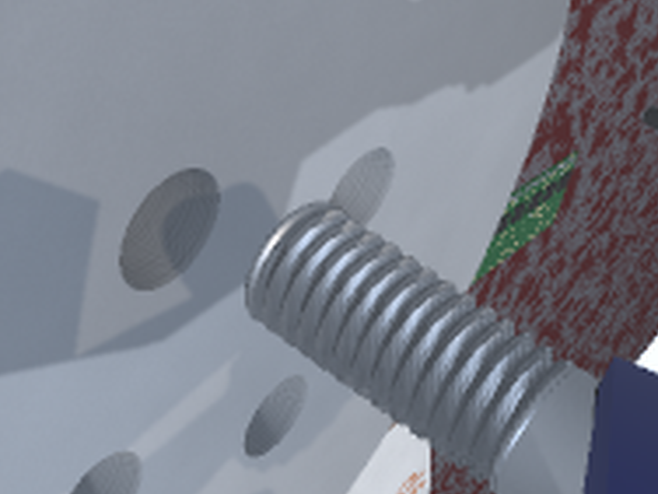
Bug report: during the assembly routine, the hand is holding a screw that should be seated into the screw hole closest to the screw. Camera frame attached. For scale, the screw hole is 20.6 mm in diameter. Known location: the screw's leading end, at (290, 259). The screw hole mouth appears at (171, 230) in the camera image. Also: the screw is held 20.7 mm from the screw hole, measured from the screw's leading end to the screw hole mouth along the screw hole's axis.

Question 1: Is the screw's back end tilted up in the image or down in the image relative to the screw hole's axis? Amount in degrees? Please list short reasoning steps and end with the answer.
Tip at (290, 259)
30 mm back along its center line: (457, 375)
If it were straight, that would be at (460, 371)
The difference has a component of 5.1 px down in the image
At about 7.69 px/mm, that's 5.1 / 7.69 = 0.7 mm
Its back end leans asin(0.7 / 30) = 1° that way, so its tip points up in the image
Final answer: 1° down
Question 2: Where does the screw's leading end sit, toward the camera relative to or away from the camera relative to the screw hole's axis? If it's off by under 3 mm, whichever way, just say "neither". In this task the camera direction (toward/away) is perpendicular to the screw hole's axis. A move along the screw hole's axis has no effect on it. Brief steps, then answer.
Tip at (290, 259), screw hole at (171, 230)
Gap along the axis ≈ 20.7 mm
Pushed straight in, it lands at (191, 193)
Its miss has a component of 3.9 px toward the camera
Scale that way ≈ 3.73 px/mm
Offset = 3.9 / 3.73 = 1.0 mm
Final answer: neither
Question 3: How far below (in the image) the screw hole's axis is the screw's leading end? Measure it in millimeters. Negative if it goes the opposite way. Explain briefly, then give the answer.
Tip at (290, 259), screw hole at (171, 230)
Gap along the axis ≈ 20.7 mm
Pushed straight in, it lands at (191, 193)
Its miss has a component of 41.9 px up in the image
Scale that way ≈ 6.8 px/mm
Offset = 41.9 / 6.8 = 6.2 mm
Final answer: -6.2
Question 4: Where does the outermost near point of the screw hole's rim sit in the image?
(137, 209)
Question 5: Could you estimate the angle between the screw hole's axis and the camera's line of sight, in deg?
55
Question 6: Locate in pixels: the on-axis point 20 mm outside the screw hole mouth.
(265, 296)
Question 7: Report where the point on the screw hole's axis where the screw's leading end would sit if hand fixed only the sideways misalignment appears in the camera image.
(269, 298)
